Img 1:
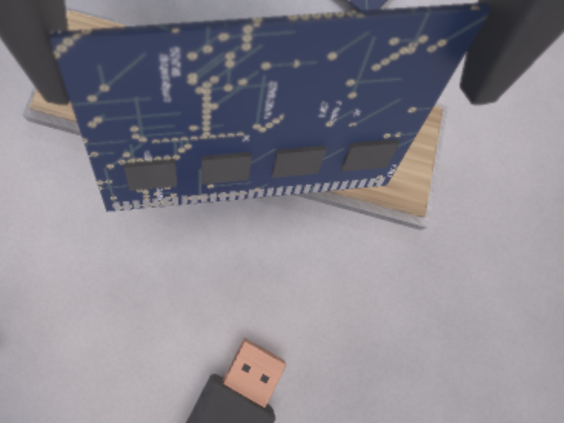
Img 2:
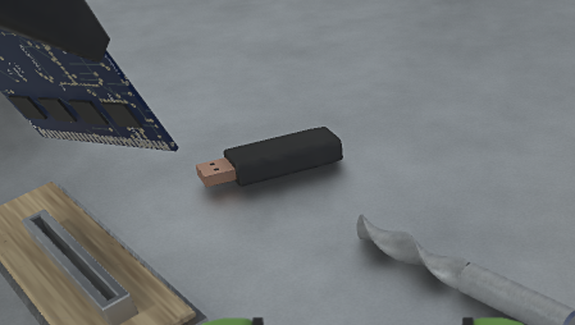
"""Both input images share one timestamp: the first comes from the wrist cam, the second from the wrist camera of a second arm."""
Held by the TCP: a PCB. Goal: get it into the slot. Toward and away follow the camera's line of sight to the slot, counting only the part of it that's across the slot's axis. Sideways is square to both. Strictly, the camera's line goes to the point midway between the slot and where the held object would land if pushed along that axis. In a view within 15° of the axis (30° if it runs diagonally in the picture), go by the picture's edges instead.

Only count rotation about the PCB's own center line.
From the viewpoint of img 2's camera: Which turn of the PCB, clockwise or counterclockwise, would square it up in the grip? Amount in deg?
clockwise, 6 deg

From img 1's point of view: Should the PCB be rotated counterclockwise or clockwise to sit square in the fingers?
clockwise

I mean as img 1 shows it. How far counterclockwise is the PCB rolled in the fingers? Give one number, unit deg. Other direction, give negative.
6

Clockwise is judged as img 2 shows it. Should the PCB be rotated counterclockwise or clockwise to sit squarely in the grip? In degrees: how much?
clockwise, 6 deg
